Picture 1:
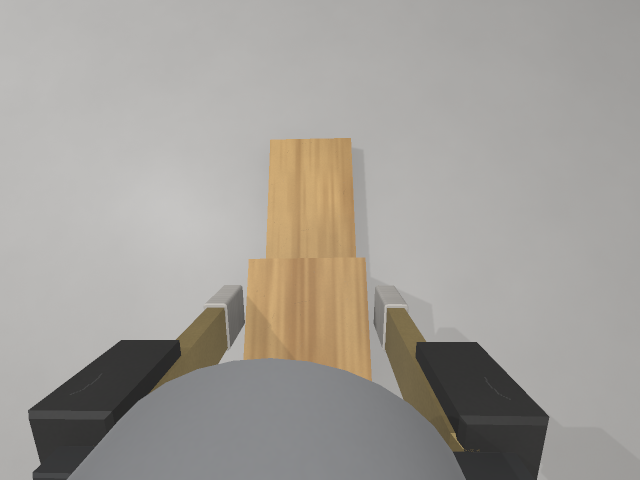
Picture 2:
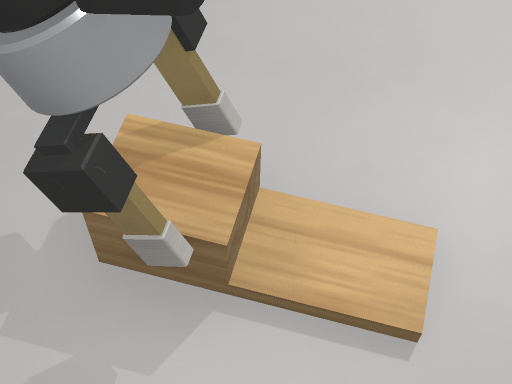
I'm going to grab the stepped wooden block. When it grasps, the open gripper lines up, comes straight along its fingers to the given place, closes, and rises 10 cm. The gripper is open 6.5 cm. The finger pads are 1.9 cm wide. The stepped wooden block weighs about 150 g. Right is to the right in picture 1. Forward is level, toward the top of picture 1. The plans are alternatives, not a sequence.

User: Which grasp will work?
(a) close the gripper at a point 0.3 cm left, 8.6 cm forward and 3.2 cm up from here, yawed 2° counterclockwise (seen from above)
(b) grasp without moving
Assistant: (b)

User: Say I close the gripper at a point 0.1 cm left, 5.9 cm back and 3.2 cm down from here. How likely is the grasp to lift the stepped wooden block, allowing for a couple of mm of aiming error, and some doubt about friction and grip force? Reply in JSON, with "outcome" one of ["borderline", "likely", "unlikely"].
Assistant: {"outcome": "unlikely"}

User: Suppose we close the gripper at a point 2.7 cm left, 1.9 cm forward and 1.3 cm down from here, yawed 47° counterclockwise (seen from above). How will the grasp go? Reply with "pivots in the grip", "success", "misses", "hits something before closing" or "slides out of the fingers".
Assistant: slides out of the fingers

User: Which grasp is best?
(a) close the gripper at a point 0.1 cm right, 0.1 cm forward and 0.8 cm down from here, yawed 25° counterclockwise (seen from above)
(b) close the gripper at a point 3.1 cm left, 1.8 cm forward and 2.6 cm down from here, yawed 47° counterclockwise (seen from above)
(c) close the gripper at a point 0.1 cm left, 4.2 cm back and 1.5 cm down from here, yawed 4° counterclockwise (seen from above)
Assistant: (c)

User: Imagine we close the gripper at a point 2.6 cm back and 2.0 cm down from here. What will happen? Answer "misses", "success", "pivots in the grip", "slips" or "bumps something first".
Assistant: success
